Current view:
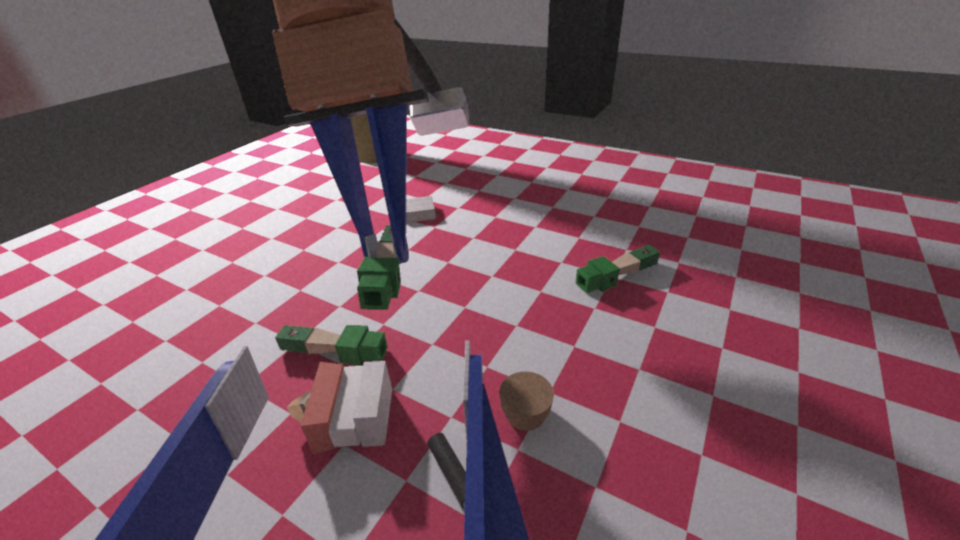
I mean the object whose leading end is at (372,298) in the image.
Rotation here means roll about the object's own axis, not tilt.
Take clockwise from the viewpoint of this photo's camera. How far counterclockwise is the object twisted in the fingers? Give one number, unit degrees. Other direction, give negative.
-11

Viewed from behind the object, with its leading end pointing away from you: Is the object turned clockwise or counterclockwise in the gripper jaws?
counterclockwise
